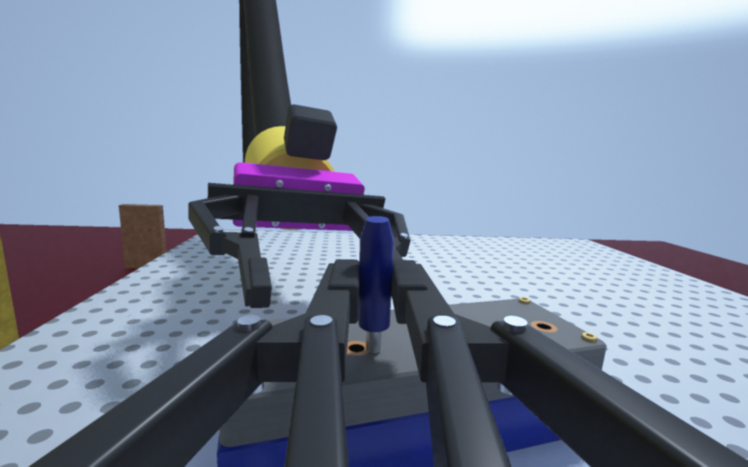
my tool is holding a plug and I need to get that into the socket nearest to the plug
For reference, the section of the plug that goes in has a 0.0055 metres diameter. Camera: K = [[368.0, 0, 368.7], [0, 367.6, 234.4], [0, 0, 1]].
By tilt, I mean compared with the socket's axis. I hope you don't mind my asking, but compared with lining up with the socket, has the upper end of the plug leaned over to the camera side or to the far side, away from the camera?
Camera side
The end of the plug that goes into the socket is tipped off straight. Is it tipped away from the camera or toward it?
away
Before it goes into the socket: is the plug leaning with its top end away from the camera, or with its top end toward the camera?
toward
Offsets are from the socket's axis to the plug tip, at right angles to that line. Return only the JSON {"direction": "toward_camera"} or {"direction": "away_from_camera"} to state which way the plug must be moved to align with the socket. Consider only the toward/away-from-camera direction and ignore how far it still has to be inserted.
{"direction": "away_from_camera"}
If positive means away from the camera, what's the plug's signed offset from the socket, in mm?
-1.6 mm
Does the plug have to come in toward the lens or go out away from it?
out
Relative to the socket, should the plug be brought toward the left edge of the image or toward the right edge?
It should be brought toward the left edge.
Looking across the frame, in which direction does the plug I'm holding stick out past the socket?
To the right.
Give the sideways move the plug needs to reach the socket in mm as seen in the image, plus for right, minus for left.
-6.0 mm
